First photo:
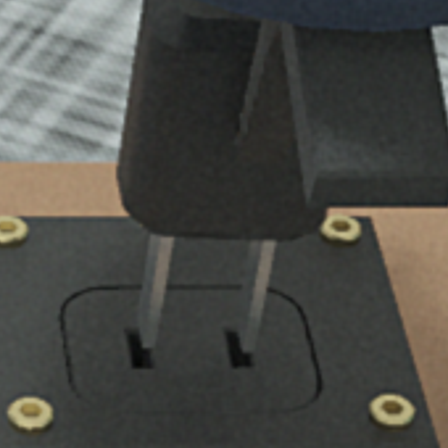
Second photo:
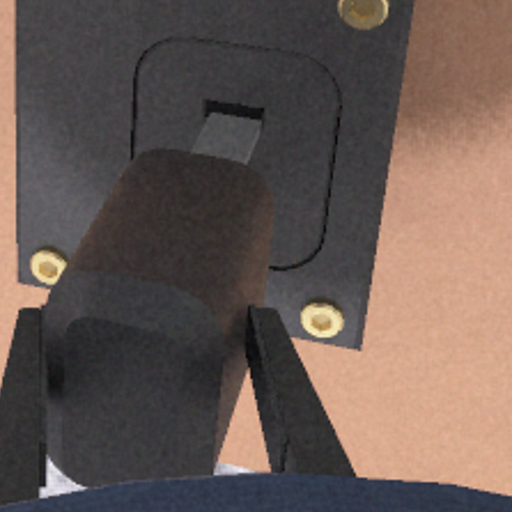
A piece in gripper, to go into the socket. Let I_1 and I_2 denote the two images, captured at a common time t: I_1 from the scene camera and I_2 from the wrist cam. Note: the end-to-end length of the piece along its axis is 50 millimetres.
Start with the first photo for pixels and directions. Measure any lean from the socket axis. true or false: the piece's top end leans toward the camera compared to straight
false

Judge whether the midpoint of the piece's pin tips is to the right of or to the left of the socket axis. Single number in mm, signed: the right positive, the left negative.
+0.5

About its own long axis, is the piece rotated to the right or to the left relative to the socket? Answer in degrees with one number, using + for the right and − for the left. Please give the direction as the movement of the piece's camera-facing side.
0

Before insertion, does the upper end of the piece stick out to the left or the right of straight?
right

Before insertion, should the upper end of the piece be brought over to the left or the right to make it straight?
left

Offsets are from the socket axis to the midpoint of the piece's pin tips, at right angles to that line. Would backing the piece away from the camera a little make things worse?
No

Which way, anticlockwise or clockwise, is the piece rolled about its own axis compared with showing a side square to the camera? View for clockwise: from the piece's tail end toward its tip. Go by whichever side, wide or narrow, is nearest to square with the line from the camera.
Anticlockwise
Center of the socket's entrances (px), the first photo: (189, 348)
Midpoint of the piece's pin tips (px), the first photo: (194, 336)
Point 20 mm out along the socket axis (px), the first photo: (204, 222)
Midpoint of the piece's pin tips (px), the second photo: (232, 166)
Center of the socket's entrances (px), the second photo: (229, 157)
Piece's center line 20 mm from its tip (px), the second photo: (195, 246)
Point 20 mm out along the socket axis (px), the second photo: (198, 245)
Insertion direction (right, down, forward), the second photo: [0.31, -0.44, 0.84]
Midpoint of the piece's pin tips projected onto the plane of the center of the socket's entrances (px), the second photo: (235, 156)
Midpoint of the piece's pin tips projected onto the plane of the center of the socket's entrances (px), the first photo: (193, 351)

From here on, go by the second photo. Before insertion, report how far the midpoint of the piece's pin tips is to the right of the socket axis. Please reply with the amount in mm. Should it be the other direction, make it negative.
+0.6

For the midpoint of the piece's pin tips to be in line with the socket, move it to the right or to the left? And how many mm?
0.6 mm left

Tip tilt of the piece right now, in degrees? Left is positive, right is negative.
-2°

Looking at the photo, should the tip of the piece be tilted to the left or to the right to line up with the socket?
To the left.
